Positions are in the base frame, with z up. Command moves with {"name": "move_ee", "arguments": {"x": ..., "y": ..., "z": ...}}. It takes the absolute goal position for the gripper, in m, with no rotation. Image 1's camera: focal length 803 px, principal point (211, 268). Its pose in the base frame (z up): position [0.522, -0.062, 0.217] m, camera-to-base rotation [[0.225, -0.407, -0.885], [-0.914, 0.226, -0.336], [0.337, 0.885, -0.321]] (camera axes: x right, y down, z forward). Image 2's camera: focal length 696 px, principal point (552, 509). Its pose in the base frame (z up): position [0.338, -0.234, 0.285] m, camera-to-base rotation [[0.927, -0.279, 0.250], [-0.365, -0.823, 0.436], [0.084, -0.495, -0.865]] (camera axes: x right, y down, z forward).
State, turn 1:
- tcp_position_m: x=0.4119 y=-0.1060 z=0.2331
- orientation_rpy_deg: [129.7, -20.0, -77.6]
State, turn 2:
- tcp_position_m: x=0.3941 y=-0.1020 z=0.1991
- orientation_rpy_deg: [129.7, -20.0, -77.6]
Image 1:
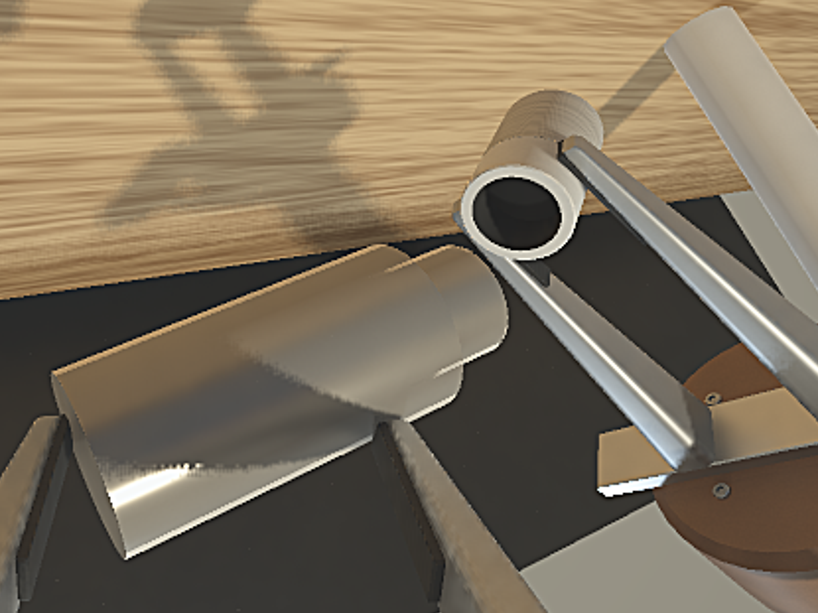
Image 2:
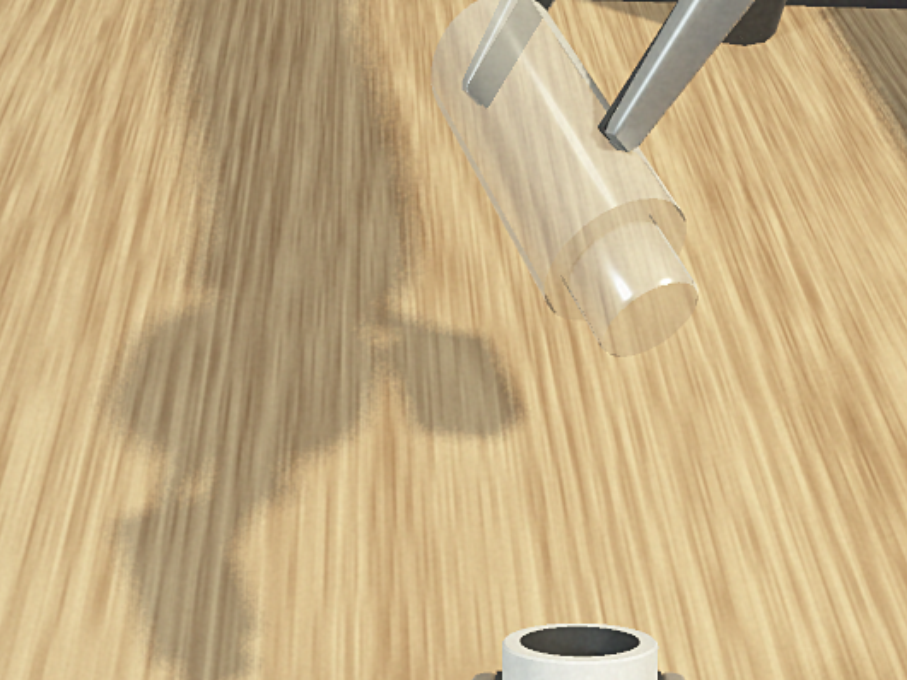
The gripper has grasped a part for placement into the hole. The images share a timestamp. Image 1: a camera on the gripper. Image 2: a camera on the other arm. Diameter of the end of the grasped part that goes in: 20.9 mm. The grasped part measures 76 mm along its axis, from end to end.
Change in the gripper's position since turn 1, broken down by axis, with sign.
x=-0.0178 y=0.0040 z=-0.0340

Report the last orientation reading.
[129.7, -20.0, -77.6]

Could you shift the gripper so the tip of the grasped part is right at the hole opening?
{"name": "move_ee", "arguments": {"x": 0.3630, "y": -0.1487, "z": 0.1757}}

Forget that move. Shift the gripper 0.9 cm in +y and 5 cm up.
{"name": "move_ee", "arguments": {"x": 0.3941, "y": -0.0930, "z": 0.2491}}
